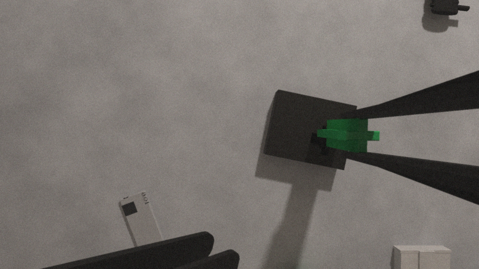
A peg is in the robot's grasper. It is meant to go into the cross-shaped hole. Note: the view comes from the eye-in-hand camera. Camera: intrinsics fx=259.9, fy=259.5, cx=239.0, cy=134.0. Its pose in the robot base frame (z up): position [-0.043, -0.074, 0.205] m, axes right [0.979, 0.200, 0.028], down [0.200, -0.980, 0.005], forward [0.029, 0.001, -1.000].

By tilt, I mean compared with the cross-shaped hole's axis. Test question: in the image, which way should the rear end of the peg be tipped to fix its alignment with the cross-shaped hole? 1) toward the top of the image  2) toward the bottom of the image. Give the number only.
1
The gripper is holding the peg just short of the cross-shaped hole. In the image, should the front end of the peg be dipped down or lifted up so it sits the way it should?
down
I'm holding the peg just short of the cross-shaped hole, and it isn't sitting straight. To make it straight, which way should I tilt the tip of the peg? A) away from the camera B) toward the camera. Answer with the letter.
A
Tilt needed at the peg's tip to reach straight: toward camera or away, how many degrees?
Away, 2°
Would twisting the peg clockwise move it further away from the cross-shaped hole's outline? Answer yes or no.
No
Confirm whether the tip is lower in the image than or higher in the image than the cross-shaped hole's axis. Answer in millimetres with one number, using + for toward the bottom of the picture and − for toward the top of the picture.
-5.7
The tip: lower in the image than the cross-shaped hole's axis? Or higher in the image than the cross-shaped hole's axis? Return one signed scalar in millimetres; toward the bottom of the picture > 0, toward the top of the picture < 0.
-5.7
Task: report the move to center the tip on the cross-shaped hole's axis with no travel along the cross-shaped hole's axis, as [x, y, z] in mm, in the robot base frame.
[0.0, -5.7, 0.0]
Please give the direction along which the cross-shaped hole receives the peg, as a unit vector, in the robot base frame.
[0.00, 0.00, -1.00]
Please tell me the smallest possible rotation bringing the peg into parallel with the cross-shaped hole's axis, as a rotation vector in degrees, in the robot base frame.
[-1, -2, 0]
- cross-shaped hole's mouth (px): (325, 140)
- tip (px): (329, 133)
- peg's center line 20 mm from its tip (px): (342, 134)
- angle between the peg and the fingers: 3 degrees
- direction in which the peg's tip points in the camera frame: [-0.06, -0.04, 1.00]
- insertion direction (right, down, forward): [-0.03, 0.00, 1.00]
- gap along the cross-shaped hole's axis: 6.4 mm
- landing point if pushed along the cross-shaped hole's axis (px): (326, 133)
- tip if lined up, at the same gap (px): (328, 140)
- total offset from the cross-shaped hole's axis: 5.7 mm
